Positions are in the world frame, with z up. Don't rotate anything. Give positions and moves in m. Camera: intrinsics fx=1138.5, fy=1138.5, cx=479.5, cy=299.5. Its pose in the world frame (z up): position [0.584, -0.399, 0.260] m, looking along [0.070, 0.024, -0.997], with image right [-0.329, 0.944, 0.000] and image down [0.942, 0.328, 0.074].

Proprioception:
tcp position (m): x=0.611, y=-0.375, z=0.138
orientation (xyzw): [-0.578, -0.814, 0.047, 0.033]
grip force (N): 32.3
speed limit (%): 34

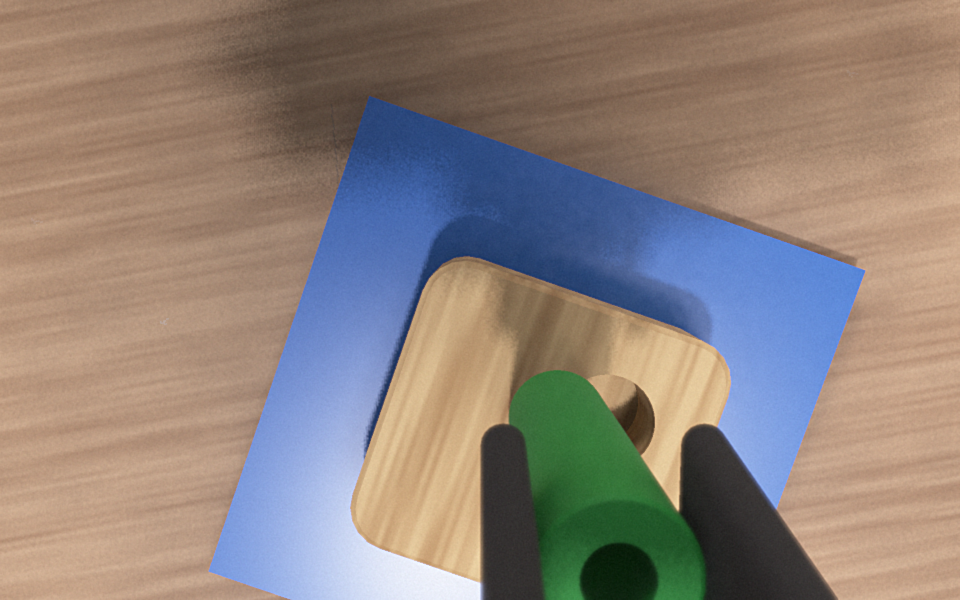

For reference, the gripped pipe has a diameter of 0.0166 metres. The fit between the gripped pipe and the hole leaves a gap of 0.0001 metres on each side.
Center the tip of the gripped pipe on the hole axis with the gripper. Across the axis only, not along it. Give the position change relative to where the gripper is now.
x=-0.002, y=0.009, z=0.000
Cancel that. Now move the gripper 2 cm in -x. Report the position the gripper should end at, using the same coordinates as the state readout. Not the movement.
x=0.591, y=-0.375, z=0.138
